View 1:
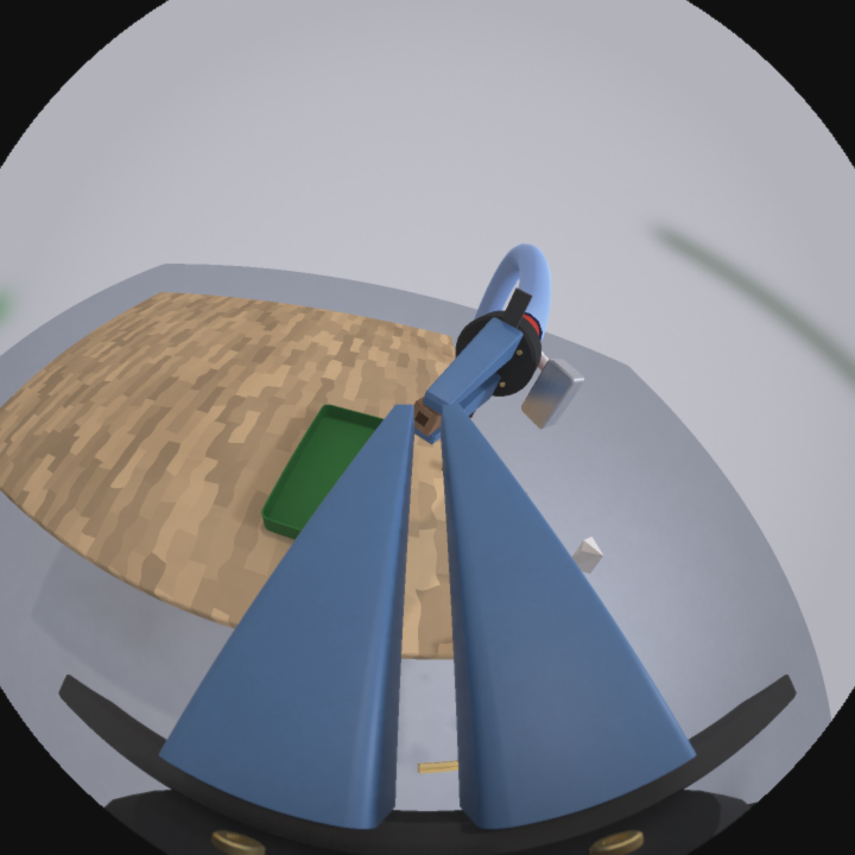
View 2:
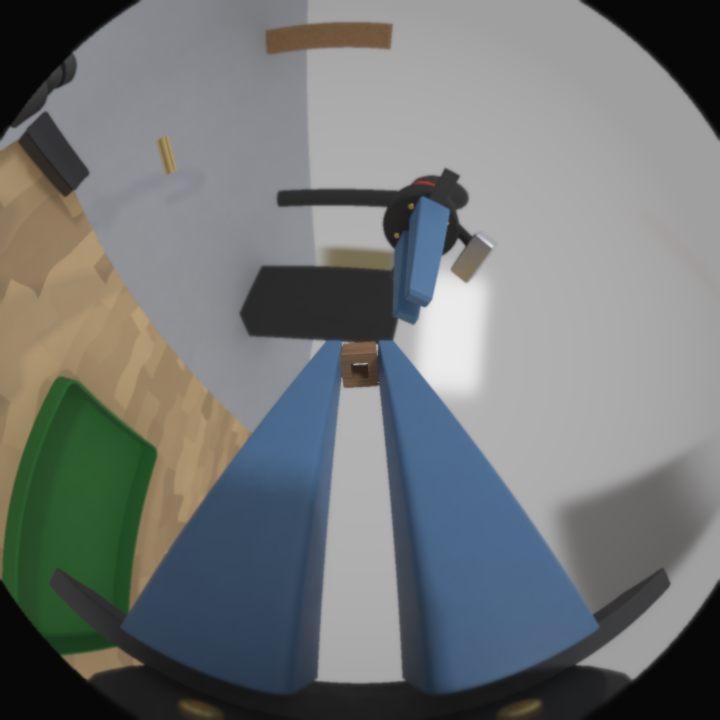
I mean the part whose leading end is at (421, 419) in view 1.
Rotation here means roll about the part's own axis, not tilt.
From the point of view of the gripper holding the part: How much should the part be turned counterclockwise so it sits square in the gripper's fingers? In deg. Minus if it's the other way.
-4.4

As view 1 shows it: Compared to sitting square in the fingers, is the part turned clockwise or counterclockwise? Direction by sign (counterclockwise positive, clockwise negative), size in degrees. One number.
-4.4
